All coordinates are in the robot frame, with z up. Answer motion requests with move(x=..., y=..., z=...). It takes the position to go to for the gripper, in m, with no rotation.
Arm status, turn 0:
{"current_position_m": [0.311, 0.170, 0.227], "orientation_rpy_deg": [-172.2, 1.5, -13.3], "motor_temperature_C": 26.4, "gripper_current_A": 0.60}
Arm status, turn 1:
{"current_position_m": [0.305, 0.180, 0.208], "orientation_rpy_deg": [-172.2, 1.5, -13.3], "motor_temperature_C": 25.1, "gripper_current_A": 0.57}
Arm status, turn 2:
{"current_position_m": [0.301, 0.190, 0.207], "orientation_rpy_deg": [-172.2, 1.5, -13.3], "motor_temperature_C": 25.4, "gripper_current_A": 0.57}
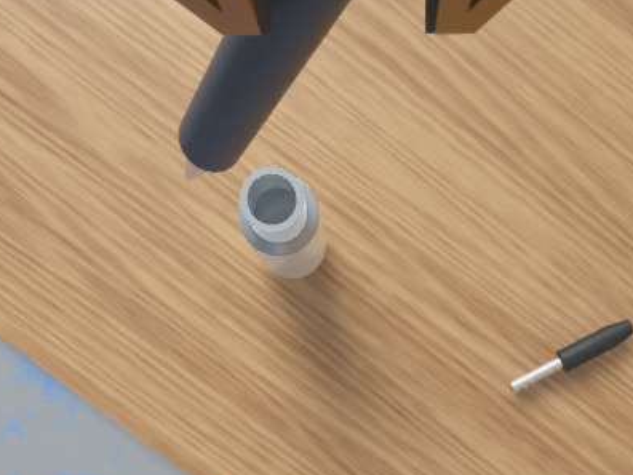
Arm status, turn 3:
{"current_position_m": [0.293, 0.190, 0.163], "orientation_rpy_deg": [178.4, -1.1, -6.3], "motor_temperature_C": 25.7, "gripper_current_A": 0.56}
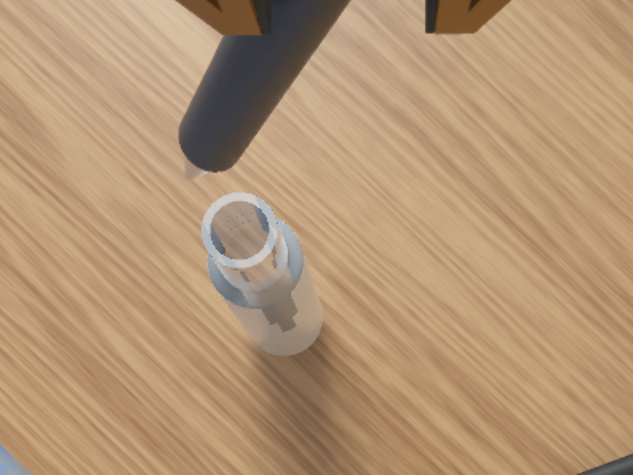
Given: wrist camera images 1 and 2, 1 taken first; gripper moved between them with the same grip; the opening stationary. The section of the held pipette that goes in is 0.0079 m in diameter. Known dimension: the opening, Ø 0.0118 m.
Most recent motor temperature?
25.7 C

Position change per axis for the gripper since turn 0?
[-0.018, 0.020, -0.064]

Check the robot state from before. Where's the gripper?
[0.293, 0.190, 0.163]
